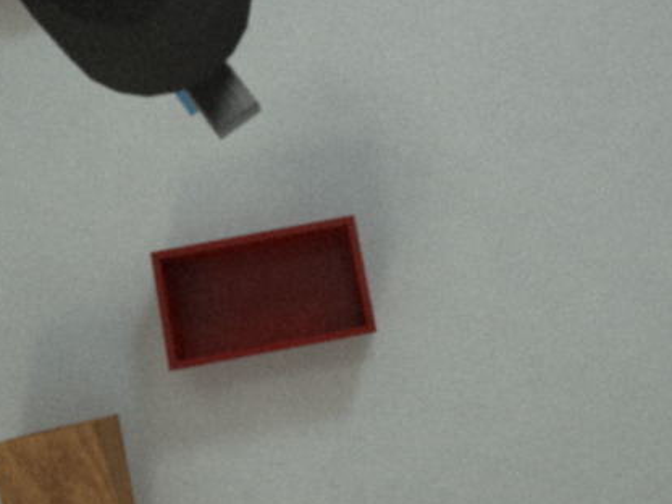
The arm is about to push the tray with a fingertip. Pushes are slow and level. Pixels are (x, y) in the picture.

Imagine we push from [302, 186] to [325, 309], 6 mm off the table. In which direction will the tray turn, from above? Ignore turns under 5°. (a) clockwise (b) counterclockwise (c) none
a
